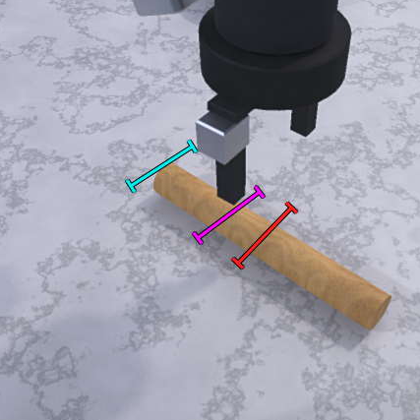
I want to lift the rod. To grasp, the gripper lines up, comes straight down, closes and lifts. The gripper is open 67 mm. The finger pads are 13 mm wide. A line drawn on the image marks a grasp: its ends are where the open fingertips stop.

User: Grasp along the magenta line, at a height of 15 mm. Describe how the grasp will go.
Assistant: It's held firmly, and lifts cleanly.
